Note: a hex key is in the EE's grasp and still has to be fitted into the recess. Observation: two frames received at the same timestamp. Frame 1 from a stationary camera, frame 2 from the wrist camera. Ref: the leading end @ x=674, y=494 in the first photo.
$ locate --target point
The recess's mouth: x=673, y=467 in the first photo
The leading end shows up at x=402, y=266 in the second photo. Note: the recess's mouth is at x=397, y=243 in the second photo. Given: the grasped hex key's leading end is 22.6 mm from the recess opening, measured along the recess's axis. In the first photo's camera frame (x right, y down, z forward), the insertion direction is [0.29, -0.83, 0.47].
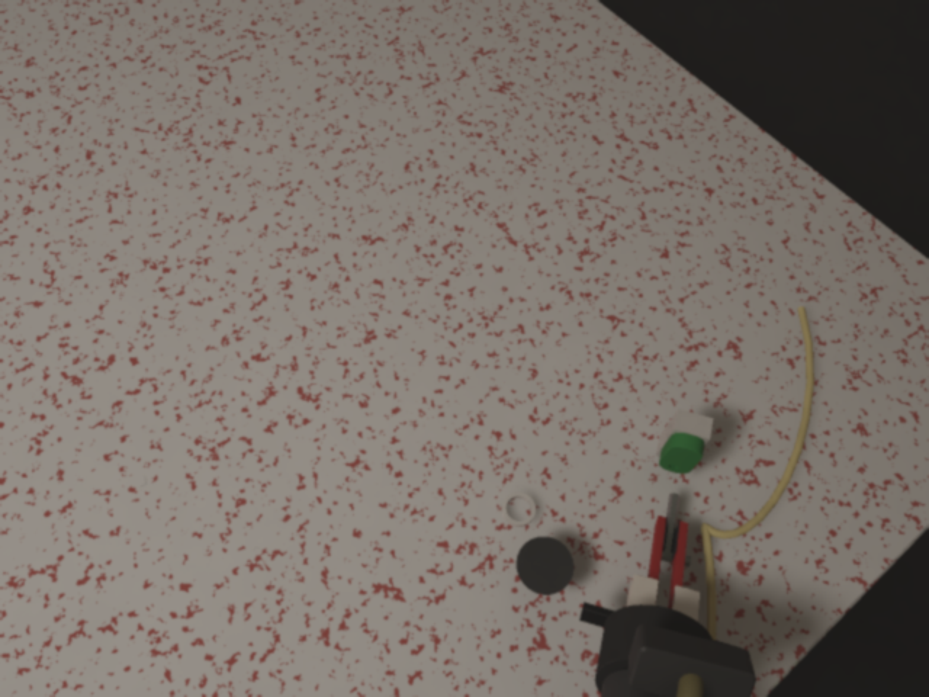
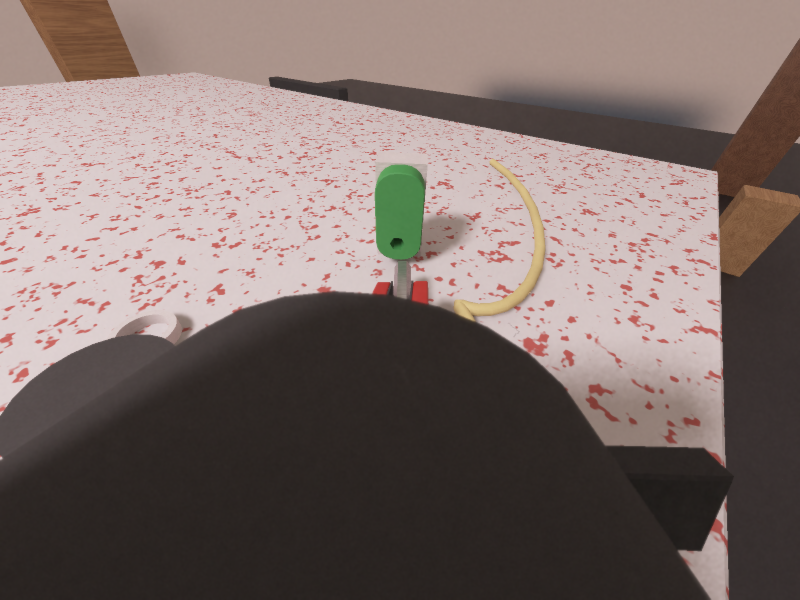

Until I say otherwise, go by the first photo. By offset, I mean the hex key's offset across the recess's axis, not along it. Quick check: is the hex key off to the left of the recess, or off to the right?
It's off to the right.
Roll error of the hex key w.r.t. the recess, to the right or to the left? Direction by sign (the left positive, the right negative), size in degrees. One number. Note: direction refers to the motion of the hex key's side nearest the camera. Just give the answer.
5
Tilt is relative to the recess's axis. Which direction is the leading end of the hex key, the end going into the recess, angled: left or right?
left
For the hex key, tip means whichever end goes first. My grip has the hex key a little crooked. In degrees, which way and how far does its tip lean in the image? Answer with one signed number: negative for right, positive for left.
2°
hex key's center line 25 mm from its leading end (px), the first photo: x=670, y=525
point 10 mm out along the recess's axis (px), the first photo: x=671, y=478
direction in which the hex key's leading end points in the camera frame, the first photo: [0.26, -0.84, 0.48]
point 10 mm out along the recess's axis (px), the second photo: x=396, y=253
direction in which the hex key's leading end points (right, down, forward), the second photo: [0.02, -0.66, 0.75]
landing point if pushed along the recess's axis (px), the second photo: x=404, y=243
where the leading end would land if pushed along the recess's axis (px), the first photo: x=679, y=468
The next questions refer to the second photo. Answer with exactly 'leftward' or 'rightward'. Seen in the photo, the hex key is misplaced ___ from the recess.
rightward
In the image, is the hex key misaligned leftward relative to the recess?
No
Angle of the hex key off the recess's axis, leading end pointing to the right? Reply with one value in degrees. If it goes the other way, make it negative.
-2
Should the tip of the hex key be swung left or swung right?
It should be swung right.
